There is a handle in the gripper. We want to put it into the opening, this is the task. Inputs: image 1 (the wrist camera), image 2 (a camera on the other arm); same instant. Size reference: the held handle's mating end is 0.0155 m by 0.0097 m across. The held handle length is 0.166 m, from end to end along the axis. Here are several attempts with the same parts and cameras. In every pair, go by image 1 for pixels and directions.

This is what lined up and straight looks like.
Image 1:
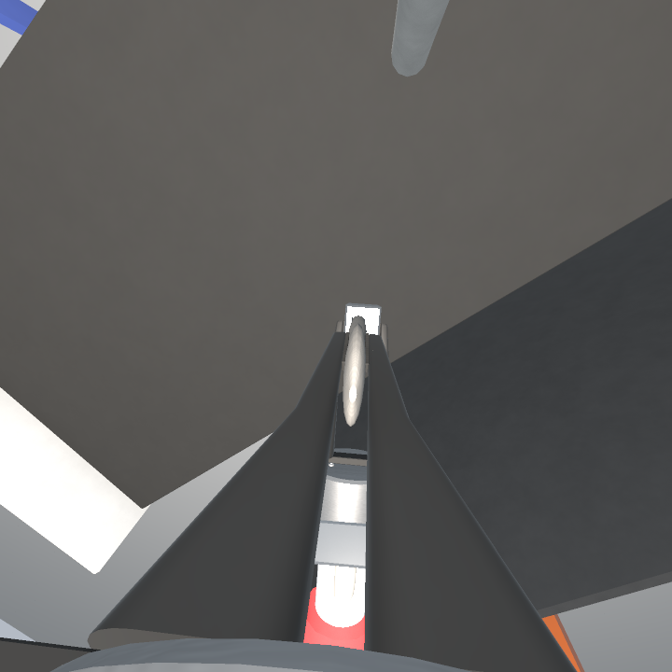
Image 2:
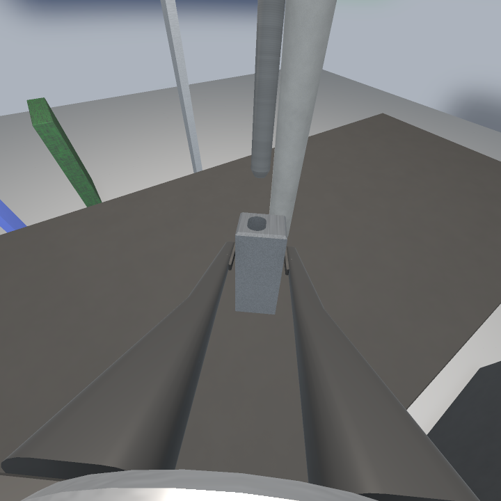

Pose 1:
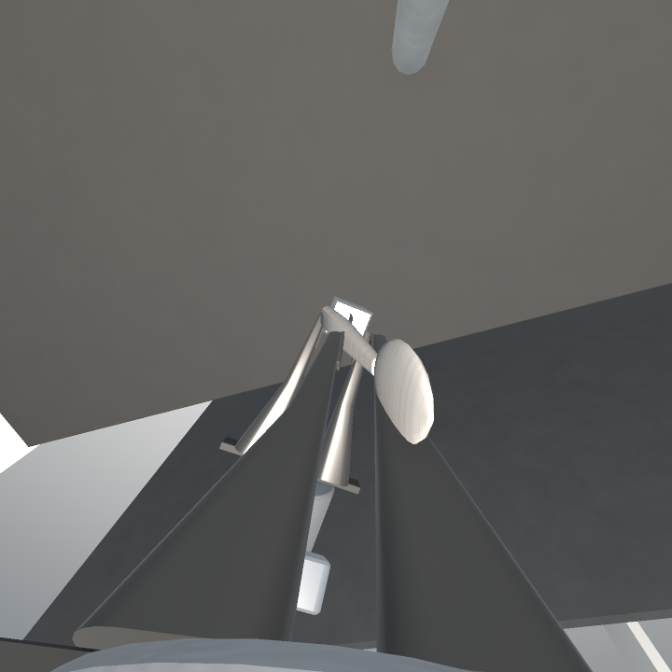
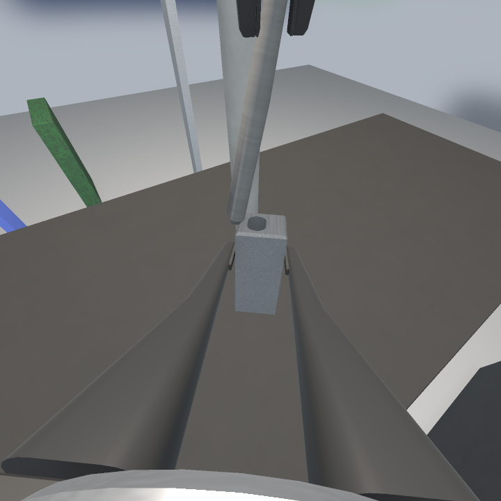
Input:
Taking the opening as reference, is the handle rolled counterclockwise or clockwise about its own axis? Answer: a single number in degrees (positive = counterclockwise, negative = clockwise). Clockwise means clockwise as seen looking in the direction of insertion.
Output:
+18
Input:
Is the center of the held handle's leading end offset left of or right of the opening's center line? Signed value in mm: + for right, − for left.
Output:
-12.7
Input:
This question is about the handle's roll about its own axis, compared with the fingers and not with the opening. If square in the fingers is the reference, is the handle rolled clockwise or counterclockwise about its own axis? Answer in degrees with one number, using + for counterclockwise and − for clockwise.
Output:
-1
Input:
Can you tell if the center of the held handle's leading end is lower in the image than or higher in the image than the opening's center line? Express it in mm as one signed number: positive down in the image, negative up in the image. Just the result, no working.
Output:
-4.9
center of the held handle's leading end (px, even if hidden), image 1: [326, 316]

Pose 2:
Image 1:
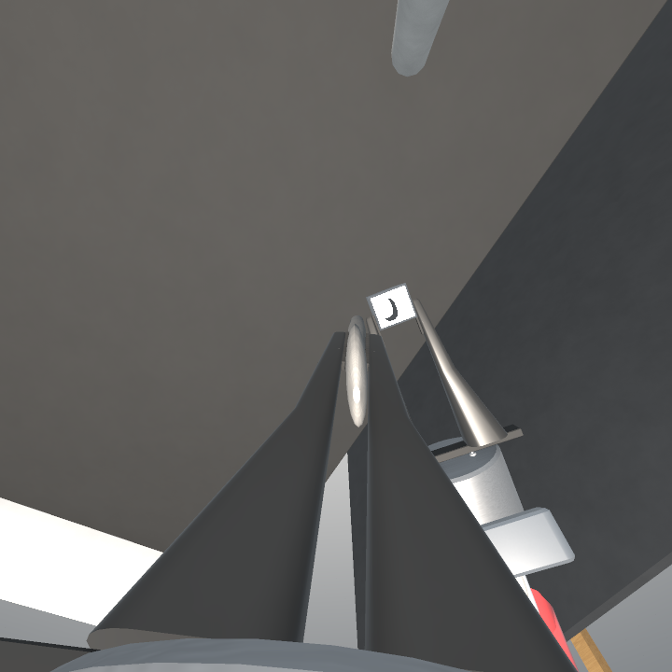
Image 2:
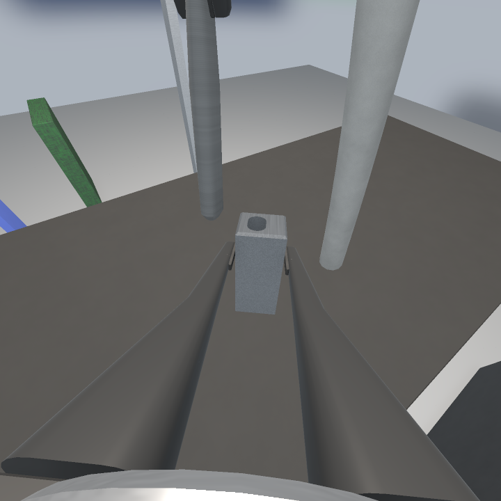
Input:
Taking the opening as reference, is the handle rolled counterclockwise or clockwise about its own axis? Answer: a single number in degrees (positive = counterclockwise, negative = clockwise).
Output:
-19
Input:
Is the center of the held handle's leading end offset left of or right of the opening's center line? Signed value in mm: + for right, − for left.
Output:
-23.4
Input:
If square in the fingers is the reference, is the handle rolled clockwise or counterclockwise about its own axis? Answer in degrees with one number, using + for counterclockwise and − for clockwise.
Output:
+7
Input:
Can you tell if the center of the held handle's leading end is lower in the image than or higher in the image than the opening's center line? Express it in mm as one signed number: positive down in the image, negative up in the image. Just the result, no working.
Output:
+11.6
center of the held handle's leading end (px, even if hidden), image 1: [357, 325]

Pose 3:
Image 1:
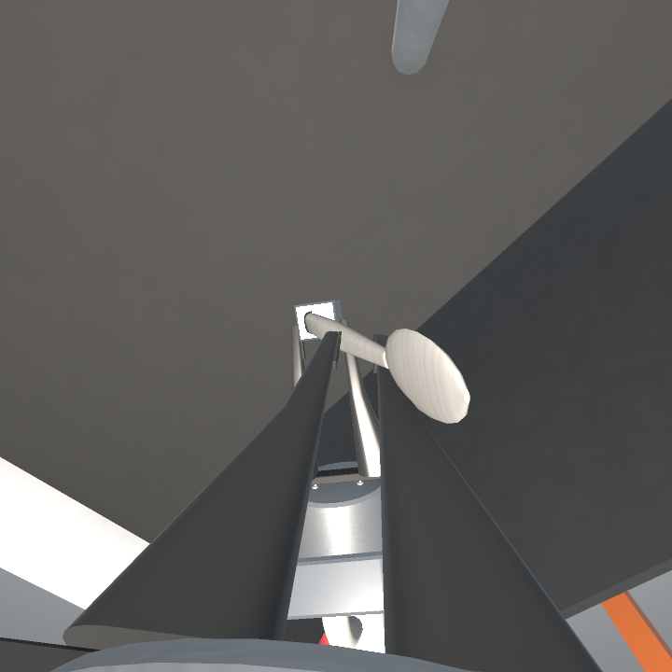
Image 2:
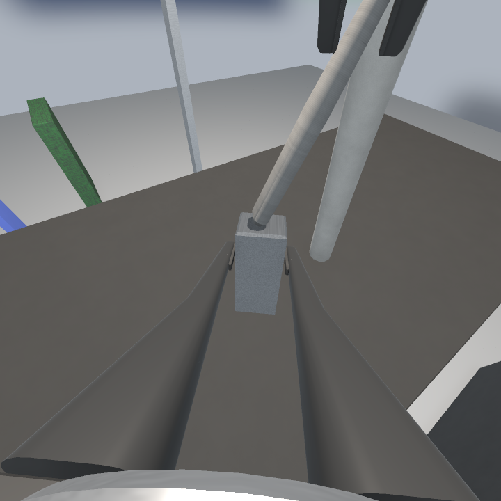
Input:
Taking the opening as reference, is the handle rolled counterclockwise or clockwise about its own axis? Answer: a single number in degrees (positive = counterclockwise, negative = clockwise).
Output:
+8
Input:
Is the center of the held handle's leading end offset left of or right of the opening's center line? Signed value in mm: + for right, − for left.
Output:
+0.1
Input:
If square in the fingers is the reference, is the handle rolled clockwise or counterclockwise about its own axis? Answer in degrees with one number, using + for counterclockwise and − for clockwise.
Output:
+20
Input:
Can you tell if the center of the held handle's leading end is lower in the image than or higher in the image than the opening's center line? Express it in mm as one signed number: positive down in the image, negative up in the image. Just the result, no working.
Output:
+0.1
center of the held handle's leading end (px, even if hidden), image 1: [311, 323]

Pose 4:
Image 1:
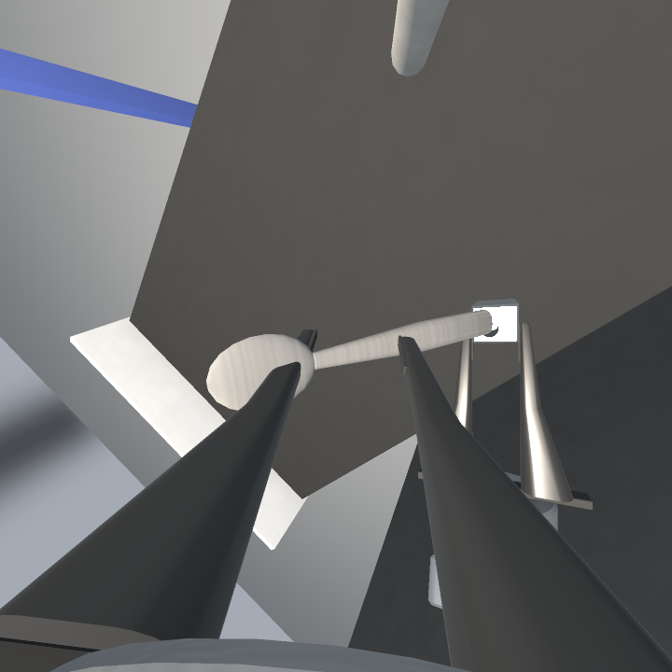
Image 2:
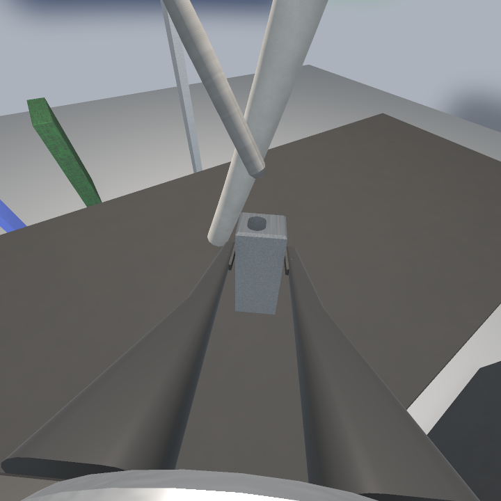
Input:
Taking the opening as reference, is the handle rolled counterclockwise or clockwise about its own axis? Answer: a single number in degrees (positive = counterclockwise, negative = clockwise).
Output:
+5
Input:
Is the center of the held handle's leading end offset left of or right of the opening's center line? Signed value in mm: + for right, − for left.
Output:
-0.8
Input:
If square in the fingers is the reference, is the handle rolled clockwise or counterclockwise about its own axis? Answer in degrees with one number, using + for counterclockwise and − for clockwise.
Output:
+20
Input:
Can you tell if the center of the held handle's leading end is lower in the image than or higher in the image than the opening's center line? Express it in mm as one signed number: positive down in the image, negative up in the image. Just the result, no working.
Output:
-6.0
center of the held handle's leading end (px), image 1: [487, 321]

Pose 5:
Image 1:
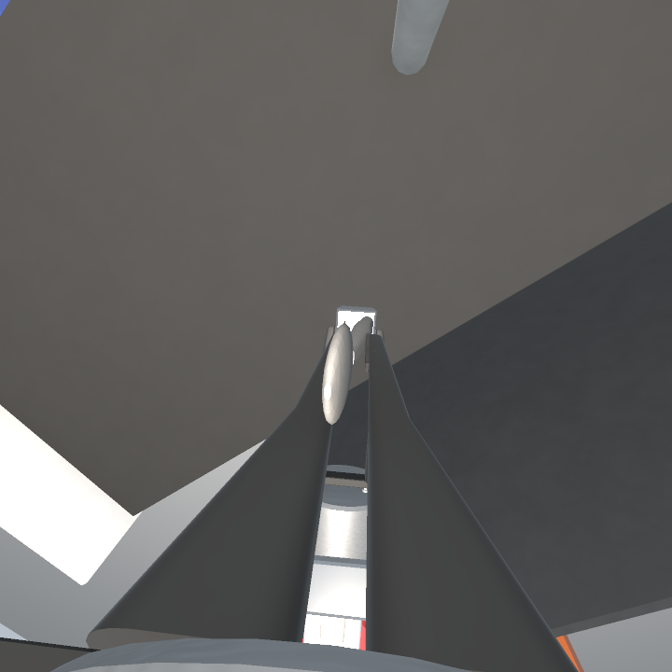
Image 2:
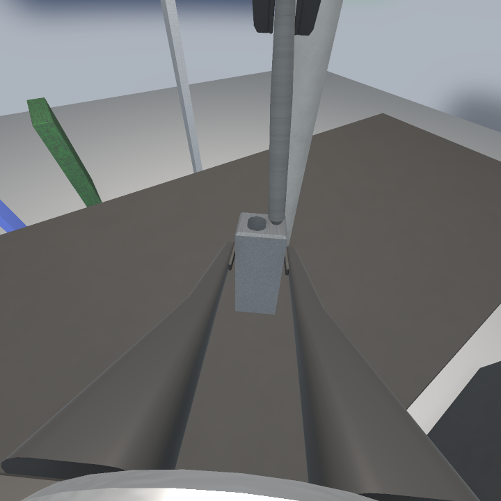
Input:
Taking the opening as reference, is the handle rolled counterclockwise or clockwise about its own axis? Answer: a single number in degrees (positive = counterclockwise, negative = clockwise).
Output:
0
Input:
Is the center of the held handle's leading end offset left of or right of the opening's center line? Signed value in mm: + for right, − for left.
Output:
+11.6
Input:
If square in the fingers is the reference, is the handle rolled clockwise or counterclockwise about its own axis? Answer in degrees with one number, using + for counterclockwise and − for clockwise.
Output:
0
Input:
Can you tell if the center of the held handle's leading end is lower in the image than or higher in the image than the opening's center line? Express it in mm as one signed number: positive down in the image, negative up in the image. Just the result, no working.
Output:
-1.8
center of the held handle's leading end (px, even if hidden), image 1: [366, 326]
